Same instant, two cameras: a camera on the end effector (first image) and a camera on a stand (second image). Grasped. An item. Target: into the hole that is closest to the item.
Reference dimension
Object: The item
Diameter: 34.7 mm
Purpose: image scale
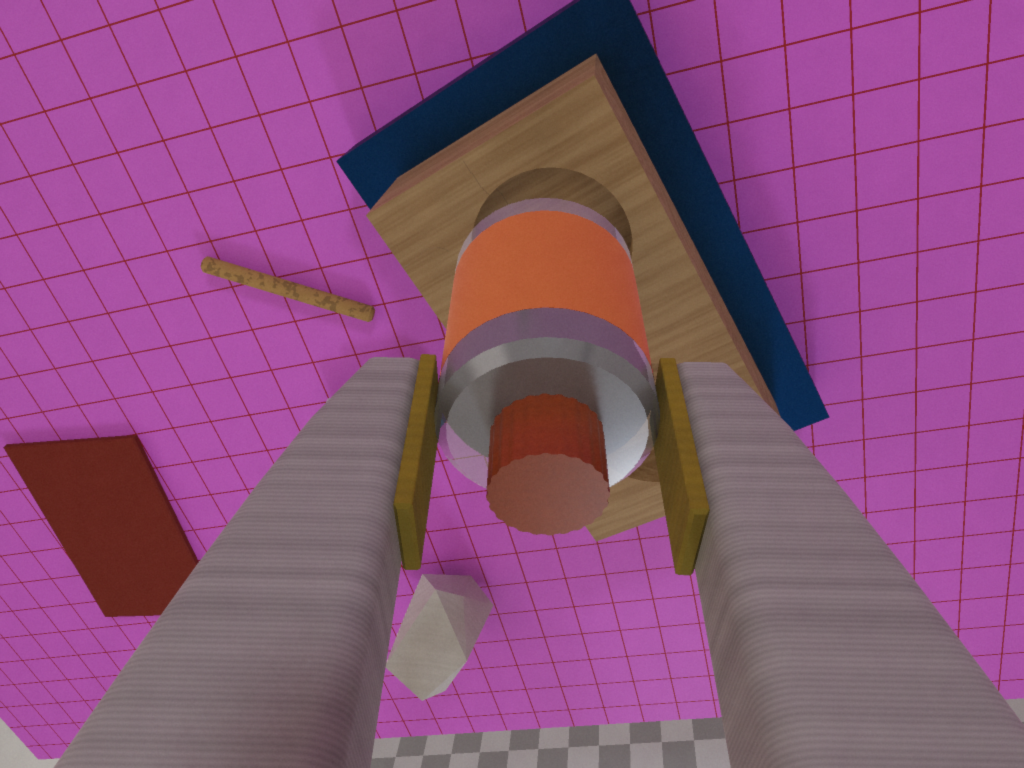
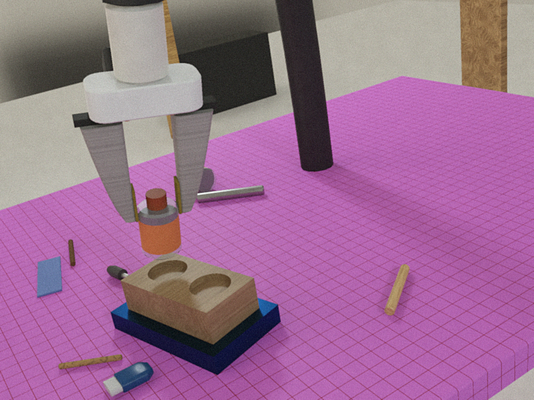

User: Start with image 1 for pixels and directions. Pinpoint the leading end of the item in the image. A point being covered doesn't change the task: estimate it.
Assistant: (543, 273)
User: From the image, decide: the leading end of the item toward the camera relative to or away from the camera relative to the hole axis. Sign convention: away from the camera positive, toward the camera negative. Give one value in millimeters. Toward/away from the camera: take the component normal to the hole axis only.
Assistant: -2.2
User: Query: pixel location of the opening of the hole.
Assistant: (551, 248)
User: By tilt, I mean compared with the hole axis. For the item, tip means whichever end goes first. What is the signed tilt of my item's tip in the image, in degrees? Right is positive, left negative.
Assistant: -6.1°
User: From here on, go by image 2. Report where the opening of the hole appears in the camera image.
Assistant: (167, 270)
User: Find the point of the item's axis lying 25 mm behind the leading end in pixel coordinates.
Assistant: (159, 226)
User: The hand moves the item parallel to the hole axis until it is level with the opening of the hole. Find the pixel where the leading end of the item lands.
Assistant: (166, 269)
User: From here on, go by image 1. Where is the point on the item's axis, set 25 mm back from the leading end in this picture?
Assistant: (545, 351)
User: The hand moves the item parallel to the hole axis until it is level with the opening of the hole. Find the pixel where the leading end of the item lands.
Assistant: (550, 238)
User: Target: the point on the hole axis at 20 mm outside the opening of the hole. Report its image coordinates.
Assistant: (544, 284)
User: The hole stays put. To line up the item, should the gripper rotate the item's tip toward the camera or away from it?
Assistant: Rotate the tip 8.7° away from the camera.
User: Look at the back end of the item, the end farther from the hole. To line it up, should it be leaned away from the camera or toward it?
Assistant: Toward it
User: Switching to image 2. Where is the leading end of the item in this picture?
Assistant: (162, 249)
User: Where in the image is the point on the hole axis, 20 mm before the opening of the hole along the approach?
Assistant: (162, 250)
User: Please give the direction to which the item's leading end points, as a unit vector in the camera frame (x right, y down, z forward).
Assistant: [0.01, 0.86, 0.51]
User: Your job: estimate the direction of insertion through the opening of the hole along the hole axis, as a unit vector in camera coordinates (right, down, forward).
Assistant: [0.14, 0.91, 0.40]
